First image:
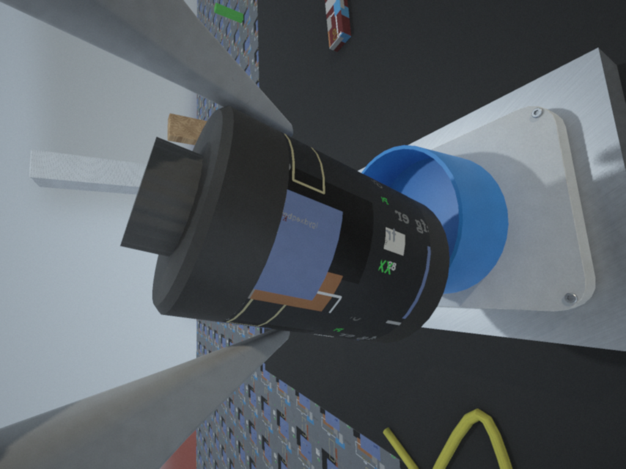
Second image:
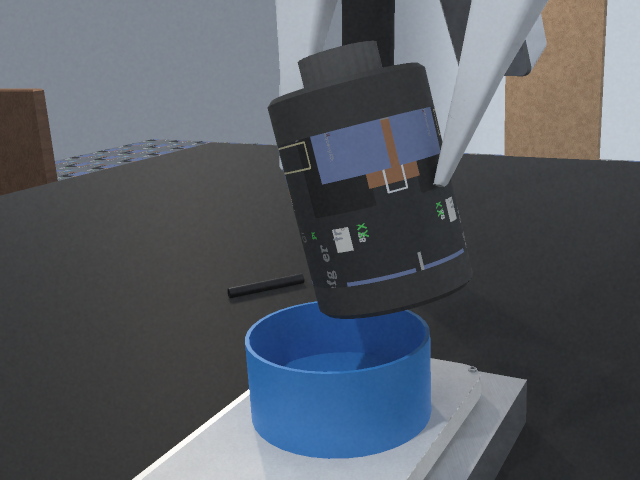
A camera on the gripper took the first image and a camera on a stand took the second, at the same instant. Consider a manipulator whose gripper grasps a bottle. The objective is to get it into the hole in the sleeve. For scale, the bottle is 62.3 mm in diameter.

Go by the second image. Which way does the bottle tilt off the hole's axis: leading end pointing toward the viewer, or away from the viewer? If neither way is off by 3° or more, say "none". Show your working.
If it were straight, the bottle would be seen about 69° from end-on
It's seen about 78° from end-on
Its rear end leans 78 - 69 = 9° away from the viewer, so its leading end points toward the viewer
Answer: Toward
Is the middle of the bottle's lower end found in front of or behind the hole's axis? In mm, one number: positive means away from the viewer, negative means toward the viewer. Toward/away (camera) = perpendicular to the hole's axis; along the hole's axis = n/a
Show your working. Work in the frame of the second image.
The second image: leading end at (396, 295), hole at (337, 332)
The first image: leading end at (386, 268), hole at (391, 222)
Let g be the gap along the axis, d the offset away from the second image's camera, and s the offset to the right in the second image
s ≈ 24.4 mm
In the second image it looks 13.6 mm out along the axis: 0.92 g + 0.39 d - 0.02 s = 13.6
In the first image it looks 0.9 mm out along the axis: 0.69 g - 0.55 d - 0.46 s = 0.9
Solving: g = 16.1 mm, d = -1.8 mm
Answer: -1.8
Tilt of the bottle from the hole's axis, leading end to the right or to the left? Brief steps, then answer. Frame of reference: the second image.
Leading end at (396, 295)
50 mm back along its center line: (366, 173)
If it were straight, that would be at (392, 171)
The difference has a component of 26.0 px to the left
At about 2.6 px/mm, that's 26.0 / 2.6 = 10.0 mm
Its rear end leans asin(10.0 / 50) = 12° that way, so its leading end points to the right
Answer: Right
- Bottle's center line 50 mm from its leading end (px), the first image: (288, 237)
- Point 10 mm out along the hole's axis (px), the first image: (377, 221)
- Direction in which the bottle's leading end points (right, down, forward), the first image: [0.82, 0.27, 0.51]
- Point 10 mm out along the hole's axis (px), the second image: (335, 309)
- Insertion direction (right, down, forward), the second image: [0.05, 0.96, 0.28]
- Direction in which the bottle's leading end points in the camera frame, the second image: [0.24, 0.96, 0.12]
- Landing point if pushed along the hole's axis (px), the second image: (397, 332)
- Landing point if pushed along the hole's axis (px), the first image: (411, 266)
